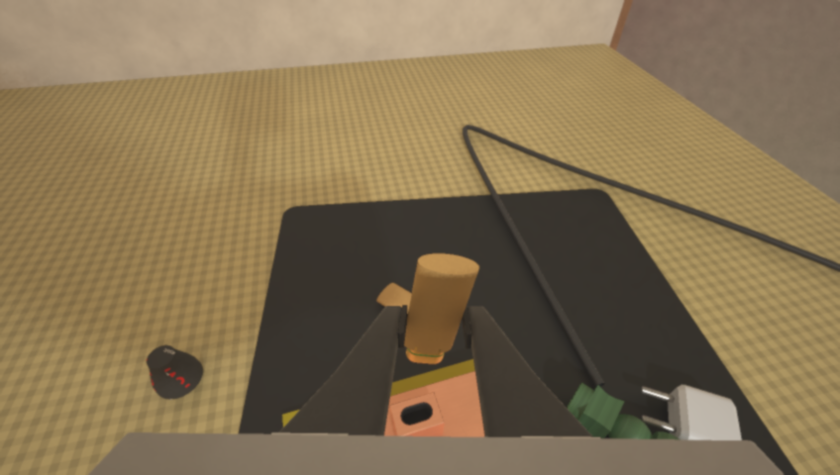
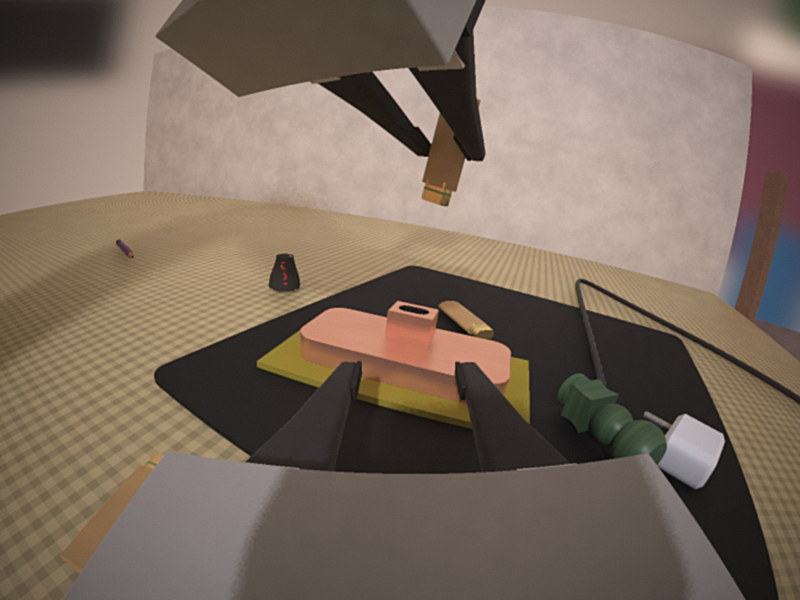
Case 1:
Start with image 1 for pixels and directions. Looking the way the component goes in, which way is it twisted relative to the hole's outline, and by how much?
Clockwise, 19°
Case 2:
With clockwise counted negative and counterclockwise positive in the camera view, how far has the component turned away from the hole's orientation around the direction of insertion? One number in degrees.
-19°
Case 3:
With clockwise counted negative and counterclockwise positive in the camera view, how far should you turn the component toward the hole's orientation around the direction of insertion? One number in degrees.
+19°
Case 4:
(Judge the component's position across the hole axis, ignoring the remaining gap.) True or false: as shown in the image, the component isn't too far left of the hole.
True
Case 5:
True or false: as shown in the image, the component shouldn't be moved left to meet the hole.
False
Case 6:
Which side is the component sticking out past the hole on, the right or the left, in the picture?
right
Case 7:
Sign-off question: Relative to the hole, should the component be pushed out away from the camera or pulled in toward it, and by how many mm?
In toward the camera, 0.8 mm
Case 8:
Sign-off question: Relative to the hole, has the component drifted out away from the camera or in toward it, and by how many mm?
Out away from the camera, 0.8 mm
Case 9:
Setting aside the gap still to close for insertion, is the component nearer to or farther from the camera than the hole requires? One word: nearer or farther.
farther
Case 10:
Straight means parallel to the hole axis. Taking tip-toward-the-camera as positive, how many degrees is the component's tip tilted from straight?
2 degrees
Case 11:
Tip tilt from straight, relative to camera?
2° toward the camera.
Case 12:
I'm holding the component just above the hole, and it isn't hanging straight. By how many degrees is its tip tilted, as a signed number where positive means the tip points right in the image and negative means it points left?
-7°
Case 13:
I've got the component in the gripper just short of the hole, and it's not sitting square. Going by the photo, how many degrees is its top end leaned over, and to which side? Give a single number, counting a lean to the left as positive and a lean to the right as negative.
-7°
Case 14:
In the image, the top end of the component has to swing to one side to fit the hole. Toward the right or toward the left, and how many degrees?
Toward the left, 7°
